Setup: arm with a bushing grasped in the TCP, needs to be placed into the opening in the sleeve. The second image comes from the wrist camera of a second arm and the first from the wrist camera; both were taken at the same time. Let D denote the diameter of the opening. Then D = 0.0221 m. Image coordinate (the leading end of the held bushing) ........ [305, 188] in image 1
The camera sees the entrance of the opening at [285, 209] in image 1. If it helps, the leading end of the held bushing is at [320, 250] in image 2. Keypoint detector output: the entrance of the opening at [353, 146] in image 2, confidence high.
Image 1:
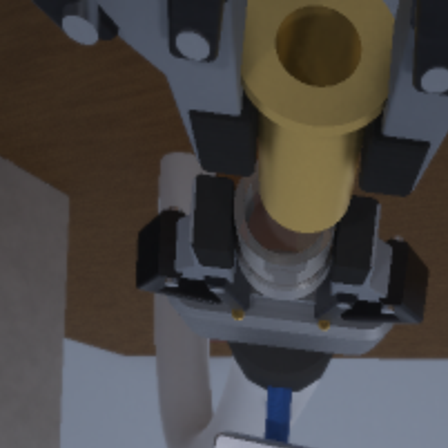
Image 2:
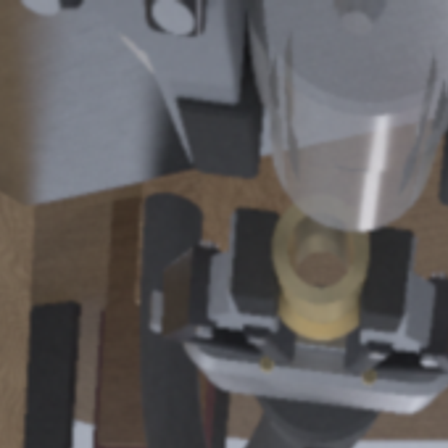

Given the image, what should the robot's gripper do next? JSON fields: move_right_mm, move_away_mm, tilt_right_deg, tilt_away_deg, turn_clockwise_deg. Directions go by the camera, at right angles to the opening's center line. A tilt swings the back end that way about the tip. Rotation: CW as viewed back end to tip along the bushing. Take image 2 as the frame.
{"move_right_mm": 4.8, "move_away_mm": 5.0, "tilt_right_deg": -1, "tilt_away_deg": -14, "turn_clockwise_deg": 0}
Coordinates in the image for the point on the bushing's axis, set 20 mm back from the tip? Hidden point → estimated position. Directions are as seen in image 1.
[312, 112]
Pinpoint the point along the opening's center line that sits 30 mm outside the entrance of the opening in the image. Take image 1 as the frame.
[287, 150]
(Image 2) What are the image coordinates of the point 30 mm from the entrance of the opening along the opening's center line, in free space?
[344, 238]
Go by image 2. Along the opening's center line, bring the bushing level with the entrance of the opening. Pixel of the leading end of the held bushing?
[323, 174]
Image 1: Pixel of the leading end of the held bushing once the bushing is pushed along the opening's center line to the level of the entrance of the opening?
[301, 232]
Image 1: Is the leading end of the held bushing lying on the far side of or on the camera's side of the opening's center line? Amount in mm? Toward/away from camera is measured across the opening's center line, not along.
5.3 mm to the camera's side
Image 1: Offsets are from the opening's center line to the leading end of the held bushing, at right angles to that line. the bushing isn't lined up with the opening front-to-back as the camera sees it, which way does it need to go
back, away from the camera
